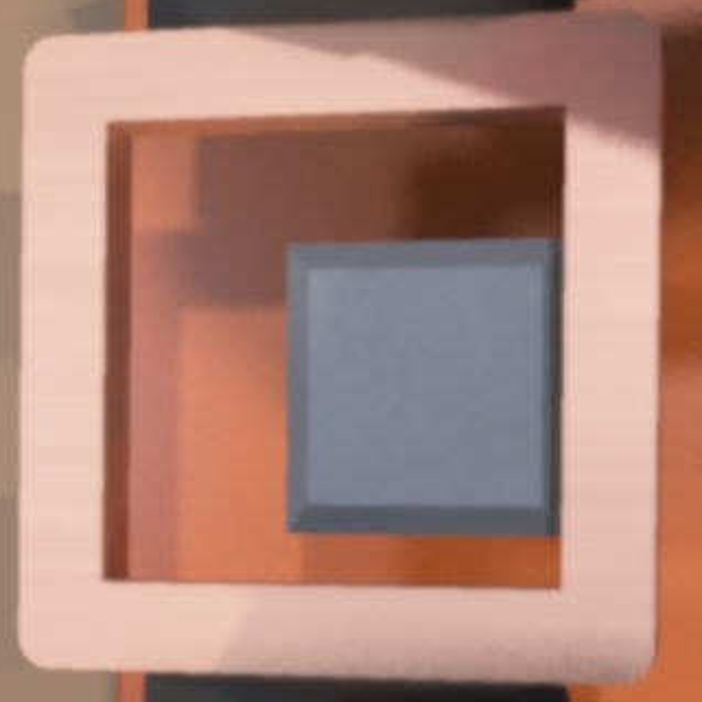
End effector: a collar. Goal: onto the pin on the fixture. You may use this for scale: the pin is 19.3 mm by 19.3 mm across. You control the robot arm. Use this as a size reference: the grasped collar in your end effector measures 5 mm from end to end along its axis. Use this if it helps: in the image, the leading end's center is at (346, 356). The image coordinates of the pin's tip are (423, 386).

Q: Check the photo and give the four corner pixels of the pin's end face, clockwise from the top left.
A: (309, 269), (542, 265), (540, 506), (307, 504)

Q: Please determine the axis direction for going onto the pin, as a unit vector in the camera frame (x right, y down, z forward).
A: [0.21, -0.01, 0.98]

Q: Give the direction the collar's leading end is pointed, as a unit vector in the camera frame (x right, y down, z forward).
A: [0.21, 0.00, 0.98]

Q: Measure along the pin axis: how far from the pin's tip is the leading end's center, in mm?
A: Unclear from nearly end-on: probably 1 to 14 mm. A side view would help.

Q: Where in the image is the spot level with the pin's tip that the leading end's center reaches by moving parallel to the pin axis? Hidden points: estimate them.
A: (359, 360)

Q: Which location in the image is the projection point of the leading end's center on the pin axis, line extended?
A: (411, 383)

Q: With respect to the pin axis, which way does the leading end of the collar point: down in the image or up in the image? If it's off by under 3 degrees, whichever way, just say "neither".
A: neither

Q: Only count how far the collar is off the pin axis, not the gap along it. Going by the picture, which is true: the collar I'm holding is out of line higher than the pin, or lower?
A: higher

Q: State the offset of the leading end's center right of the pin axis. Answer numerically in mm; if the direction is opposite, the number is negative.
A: -4
